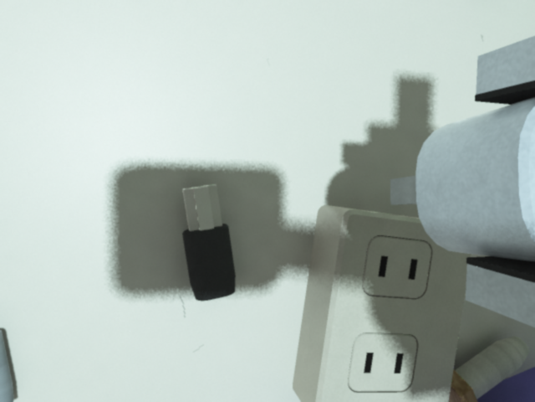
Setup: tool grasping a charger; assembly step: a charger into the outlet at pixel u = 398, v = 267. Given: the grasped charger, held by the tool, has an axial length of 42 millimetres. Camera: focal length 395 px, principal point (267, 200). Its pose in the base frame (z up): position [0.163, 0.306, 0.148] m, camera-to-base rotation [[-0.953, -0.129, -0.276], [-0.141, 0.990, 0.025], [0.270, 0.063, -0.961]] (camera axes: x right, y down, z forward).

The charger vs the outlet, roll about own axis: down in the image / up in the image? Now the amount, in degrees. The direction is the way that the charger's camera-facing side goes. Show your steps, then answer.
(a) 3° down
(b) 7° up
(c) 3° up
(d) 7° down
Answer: Across its tip, its midline runs from (413, 180) to (414, 204)
Matched to the outlet, that would run from (415, 180) to (412, 204)
So it's rolled about 7° down in the image
=> d

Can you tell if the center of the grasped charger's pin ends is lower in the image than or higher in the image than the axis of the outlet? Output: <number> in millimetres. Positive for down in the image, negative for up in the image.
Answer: -23.0

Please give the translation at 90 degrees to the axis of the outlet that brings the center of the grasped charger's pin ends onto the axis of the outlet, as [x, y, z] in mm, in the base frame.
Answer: [-25.9, 25.9, 0.0]

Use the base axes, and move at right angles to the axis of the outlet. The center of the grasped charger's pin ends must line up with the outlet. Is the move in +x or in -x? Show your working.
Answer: Move down in the image ≈ 23.0 mm, along [0.11, 0.99, 0.00]
Move away from the camera ≈ 28.5 mm, along [-0.99, 0.11, 0.00]
x: 23.0 × 0.11 + 28.5 × -0.99 = -25.7 mm
=> -x

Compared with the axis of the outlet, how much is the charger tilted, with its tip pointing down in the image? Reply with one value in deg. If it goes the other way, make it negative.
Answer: 6

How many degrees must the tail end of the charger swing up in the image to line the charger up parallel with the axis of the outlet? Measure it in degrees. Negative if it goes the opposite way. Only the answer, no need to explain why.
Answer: -6

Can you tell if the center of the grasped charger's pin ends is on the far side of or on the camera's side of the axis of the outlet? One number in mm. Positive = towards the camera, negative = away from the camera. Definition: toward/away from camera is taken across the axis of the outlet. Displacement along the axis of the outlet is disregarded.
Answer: 28.5

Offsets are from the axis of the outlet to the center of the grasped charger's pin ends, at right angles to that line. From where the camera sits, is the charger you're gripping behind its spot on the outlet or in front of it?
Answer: In front

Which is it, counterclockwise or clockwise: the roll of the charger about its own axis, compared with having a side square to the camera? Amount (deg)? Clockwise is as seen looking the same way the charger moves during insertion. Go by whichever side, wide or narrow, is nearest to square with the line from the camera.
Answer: Clockwise, 5°

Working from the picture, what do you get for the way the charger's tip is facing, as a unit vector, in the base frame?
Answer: [0.00, 0.10, -1.00]

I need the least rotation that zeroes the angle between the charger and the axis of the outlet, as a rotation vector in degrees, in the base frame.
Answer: [-6, 0, 0]

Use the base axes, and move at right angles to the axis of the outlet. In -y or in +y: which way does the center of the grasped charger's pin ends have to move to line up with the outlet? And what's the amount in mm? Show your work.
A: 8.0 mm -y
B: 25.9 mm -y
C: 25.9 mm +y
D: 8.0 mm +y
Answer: Move down in the image ≈ 23.0 mm, along [0.11, 0.99, 0.00]
Move away from the camera ≈ 28.5 mm, along [-0.99, 0.11, 0.00]
y: 23.0 × 0.99 + 28.5 × 0.11 = 25.9 mm
=> C

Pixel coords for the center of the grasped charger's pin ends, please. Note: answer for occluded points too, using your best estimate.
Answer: (413, 192)

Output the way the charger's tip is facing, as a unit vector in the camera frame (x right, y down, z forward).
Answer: [-0.28, 0.03, 0.96]

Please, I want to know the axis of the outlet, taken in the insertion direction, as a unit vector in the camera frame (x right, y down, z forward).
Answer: [-0.27, -0.06, 0.96]

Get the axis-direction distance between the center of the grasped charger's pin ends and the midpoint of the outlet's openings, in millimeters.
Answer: 38.2 mm

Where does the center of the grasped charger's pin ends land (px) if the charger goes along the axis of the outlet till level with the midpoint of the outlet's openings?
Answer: (344, 187)

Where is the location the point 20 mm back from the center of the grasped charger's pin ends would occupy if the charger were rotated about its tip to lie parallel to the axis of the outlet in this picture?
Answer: (475, 196)
